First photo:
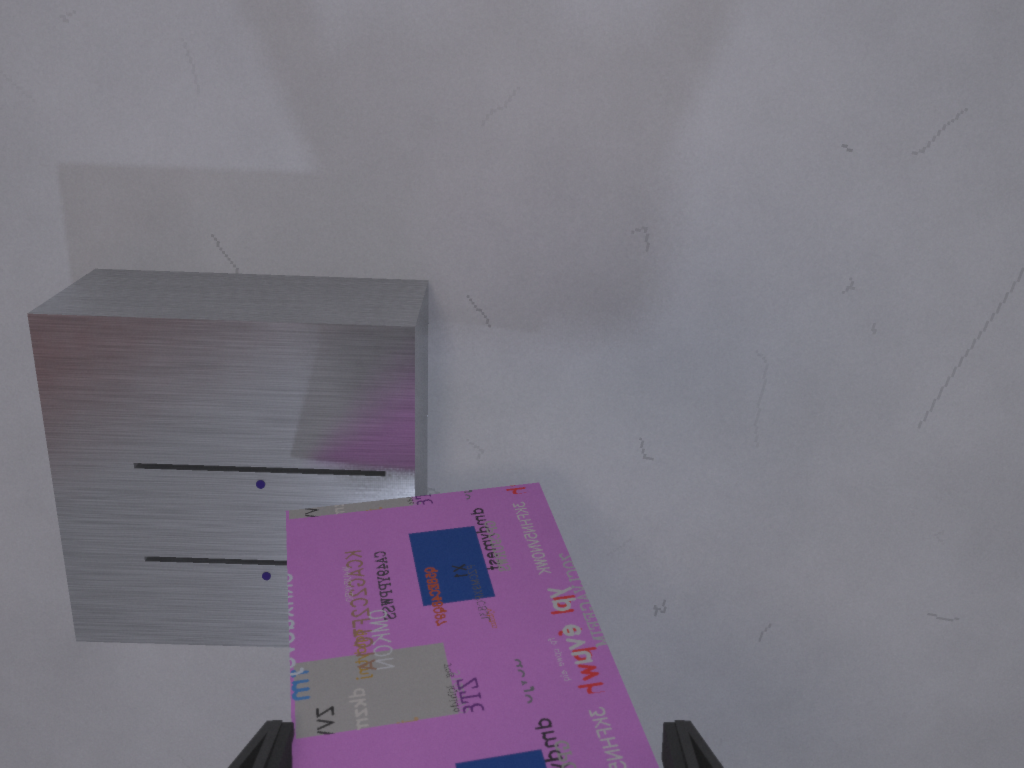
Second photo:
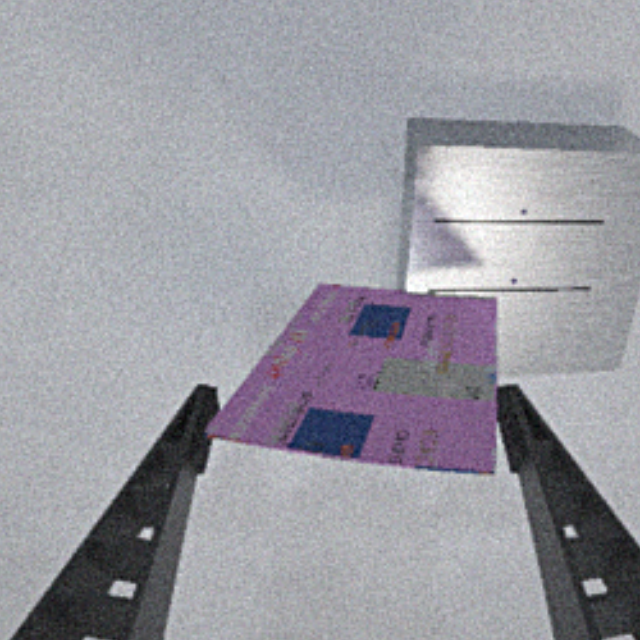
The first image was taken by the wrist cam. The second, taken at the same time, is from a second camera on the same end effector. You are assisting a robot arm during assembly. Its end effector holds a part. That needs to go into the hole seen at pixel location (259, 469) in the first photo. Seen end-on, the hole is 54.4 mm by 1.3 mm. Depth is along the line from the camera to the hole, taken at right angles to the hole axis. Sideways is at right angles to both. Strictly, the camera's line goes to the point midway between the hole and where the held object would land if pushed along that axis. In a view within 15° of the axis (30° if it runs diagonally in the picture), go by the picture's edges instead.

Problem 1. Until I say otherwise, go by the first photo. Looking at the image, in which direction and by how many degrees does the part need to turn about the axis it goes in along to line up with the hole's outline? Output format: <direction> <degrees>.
clockwise 2
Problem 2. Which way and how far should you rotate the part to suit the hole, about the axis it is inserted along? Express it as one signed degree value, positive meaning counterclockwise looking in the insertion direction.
-2°
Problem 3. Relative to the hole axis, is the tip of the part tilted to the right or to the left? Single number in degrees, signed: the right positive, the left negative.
-14
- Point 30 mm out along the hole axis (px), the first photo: (222, 540)
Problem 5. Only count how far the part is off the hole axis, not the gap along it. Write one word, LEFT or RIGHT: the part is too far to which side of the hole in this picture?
RIGHT
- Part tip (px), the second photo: (407, 291)
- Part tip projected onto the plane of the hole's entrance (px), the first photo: (417, 484)
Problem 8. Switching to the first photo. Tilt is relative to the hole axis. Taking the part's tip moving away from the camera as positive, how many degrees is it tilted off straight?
-2°
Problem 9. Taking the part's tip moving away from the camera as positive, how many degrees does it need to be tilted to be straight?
2°
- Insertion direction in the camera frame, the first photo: [0.00, -0.37, 0.93]
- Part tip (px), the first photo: (415, 497)
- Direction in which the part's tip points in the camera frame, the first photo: [-0.21, -0.47, 0.86]
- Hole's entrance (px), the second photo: (512, 290)
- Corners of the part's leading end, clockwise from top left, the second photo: (323, 282), (492, 295), (492, 298), (323, 285)
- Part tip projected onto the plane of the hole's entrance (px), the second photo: (405, 282)
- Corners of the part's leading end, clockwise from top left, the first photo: (292, 509), (532, 482), (532, 486), (292, 512)
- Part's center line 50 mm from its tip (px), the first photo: (453, 665)
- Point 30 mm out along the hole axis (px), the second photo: (536, 340)
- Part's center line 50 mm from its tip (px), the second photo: (378, 368)
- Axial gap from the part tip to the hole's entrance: 5.8 mm
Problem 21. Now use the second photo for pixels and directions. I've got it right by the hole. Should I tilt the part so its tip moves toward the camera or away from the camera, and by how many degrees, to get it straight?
Tip toward the camera, 11°
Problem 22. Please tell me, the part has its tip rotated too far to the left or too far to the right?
Too far to the right.
